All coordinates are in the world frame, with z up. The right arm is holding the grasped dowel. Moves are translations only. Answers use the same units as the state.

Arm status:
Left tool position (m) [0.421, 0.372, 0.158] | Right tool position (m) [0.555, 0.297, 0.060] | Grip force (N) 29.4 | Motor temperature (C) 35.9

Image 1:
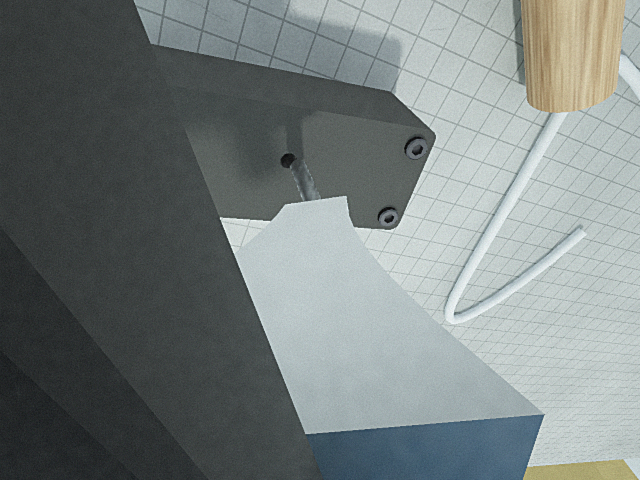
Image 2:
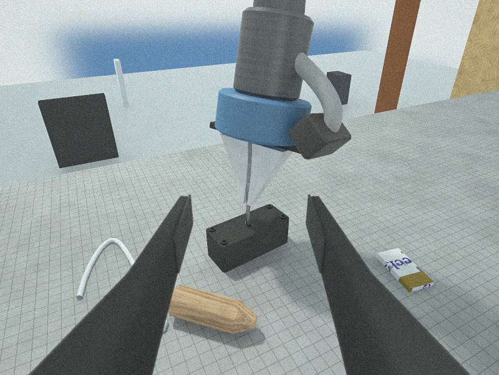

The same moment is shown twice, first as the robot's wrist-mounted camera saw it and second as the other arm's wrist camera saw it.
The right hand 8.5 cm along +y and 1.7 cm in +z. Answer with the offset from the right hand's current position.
[0.000, 0.085, 0.017]
